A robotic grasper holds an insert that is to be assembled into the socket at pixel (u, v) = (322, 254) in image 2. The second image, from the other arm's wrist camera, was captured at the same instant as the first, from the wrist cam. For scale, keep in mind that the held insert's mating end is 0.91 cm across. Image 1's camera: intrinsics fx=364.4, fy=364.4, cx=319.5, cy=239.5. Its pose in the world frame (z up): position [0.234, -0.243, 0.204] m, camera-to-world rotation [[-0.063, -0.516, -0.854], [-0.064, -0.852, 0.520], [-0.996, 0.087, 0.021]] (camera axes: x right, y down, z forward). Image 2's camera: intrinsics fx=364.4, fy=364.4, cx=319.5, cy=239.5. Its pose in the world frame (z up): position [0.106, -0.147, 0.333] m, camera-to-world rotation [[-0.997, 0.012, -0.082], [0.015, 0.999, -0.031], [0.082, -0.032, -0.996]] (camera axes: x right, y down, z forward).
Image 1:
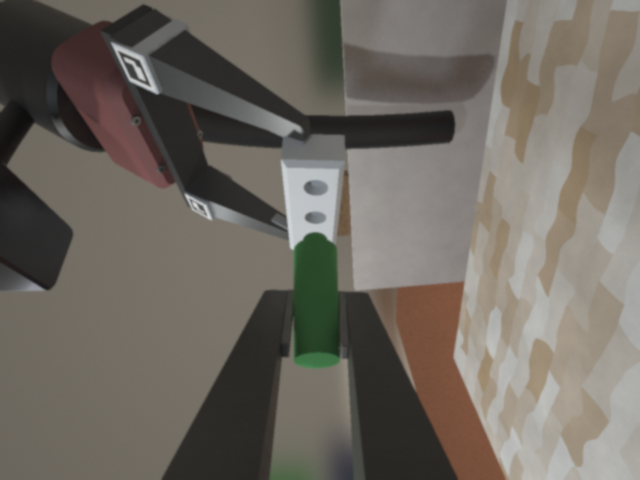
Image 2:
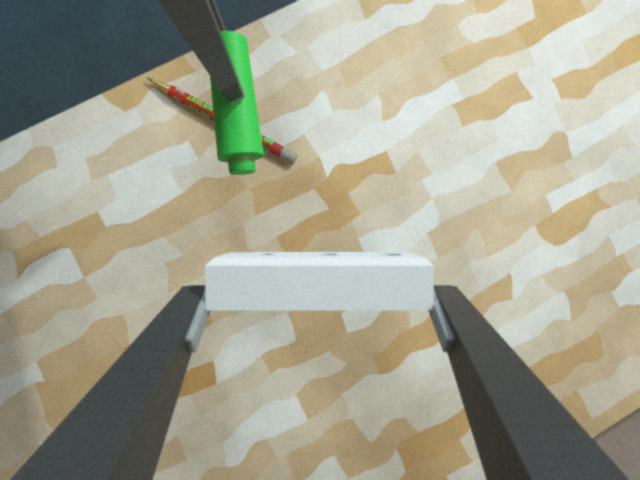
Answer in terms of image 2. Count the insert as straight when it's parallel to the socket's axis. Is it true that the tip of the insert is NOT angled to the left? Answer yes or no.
yes
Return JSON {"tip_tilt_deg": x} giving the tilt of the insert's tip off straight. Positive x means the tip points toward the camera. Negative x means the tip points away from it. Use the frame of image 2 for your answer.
{"tip_tilt_deg": 2.7}
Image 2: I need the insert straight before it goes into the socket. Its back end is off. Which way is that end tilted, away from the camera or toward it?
Away from the camera.
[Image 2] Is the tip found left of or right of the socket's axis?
left
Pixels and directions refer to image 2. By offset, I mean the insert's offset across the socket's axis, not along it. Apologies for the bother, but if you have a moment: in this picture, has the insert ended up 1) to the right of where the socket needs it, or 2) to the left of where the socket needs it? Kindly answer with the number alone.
2
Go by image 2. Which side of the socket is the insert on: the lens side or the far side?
the far side
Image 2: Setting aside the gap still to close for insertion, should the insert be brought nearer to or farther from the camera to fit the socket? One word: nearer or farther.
nearer
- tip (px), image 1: (315, 239)
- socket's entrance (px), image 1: (315, 217)
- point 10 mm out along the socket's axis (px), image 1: (315, 236)
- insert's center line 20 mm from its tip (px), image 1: (315, 287)
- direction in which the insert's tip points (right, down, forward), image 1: [-0.02, -0.80, 0.60]
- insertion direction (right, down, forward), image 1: [0.02, -0.86, 0.51]
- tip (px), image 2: (242, 172)
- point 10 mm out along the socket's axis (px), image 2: (322, 225)
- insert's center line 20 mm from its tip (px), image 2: (235, 113)
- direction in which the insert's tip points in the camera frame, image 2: [0.12, 0.99, 0.01]
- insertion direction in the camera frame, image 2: [0.00, 1.00, 0.05]
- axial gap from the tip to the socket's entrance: 27.8 mm
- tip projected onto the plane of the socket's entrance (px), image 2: (243, 254)
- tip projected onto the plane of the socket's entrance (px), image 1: (316, 179)
